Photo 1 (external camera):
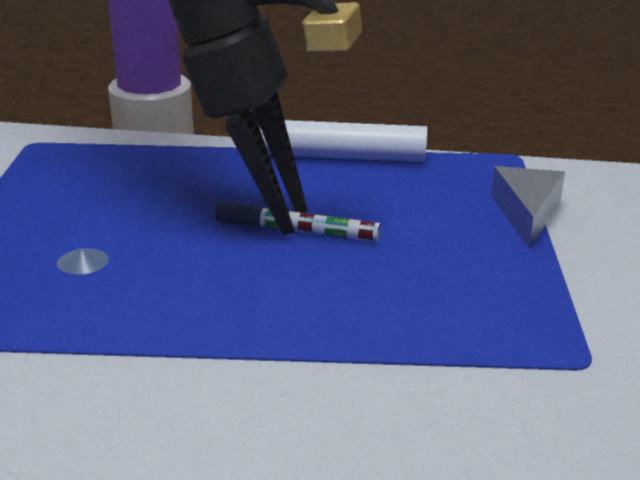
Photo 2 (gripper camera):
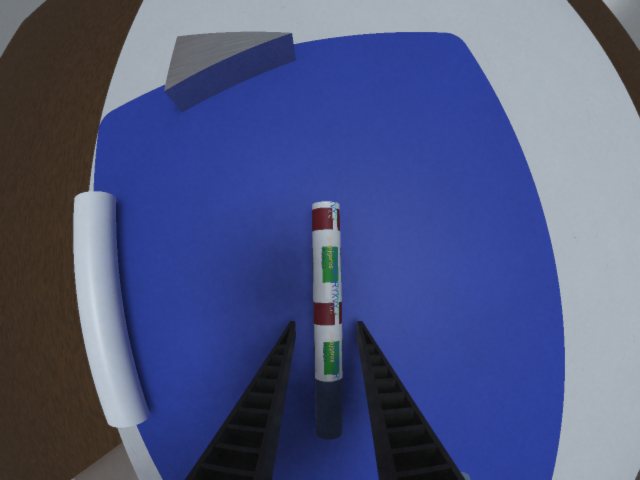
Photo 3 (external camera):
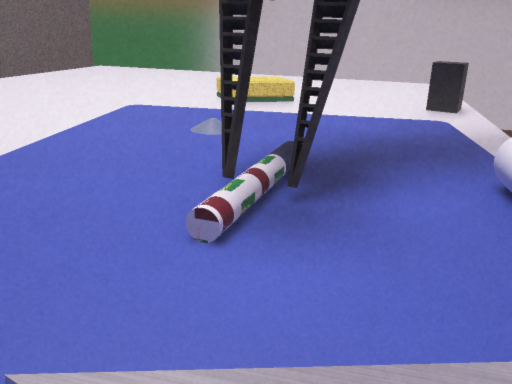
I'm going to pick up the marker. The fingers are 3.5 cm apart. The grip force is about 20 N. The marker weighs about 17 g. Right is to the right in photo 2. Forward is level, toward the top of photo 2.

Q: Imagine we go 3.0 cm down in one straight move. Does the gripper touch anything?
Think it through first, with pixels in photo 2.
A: Path of the gripper's tip: [326, 329] to [326, 320]
Height above the table: 0.7 cm to -2.4 cm
After 0.6 cm, a finger hits the table at [355, 334].
Answer: Yes.
